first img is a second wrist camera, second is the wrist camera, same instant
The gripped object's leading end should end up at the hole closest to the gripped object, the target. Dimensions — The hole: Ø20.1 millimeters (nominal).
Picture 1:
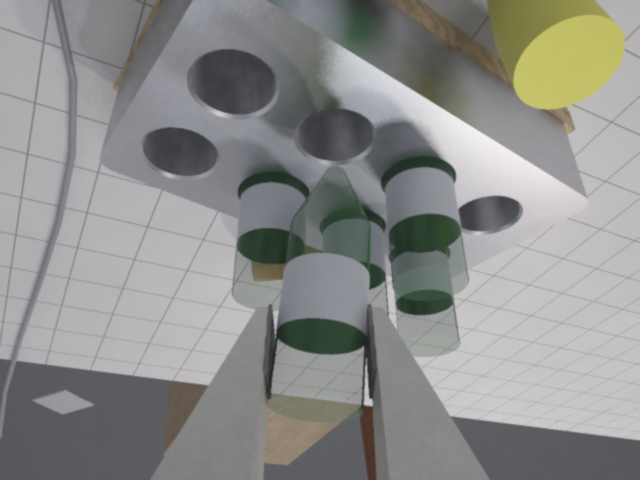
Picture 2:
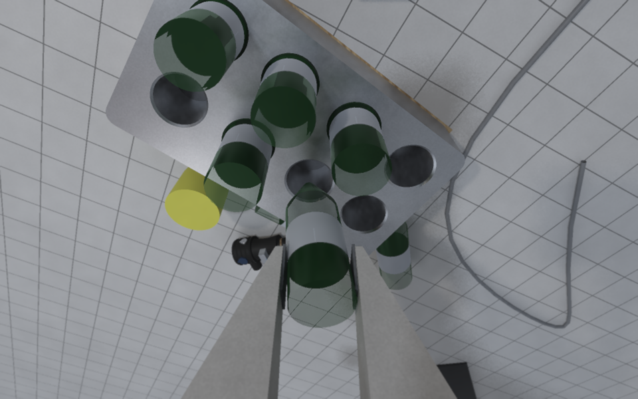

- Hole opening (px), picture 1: (335, 138)
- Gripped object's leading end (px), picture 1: (335, 172)
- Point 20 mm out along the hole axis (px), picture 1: (336, 199)
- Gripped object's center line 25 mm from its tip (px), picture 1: (328, 254)
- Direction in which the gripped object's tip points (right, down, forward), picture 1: [0.08, -0.84, 0.54]
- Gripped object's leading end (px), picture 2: (308, 187)
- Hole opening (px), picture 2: (309, 181)
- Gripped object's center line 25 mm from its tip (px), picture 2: (313, 224)
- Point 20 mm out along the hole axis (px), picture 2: (308, 208)
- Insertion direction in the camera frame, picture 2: [0.00, -0.56, 0.83]
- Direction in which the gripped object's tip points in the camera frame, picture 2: [-0.08, -0.56, 0.83]
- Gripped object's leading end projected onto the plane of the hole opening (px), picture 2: (309, 176)
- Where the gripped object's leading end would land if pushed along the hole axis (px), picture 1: (335, 145)

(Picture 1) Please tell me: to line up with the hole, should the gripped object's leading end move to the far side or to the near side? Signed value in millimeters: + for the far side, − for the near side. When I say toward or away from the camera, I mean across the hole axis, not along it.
-2.7

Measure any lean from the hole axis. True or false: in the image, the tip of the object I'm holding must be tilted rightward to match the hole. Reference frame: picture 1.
False

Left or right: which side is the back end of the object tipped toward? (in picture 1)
Left

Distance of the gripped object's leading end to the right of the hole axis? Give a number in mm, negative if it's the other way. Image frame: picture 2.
-0.2

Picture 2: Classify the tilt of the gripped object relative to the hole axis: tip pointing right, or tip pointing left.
Left

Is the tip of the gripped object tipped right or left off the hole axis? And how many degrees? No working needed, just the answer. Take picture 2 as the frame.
5° left
